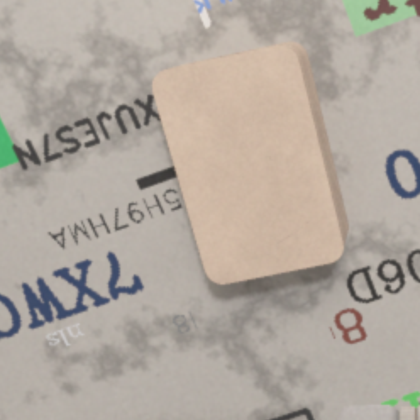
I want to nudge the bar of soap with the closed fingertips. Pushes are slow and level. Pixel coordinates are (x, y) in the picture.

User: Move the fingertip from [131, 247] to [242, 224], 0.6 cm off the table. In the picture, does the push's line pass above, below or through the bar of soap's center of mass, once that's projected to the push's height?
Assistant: Below it

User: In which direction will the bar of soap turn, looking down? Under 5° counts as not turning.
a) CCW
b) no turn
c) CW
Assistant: a
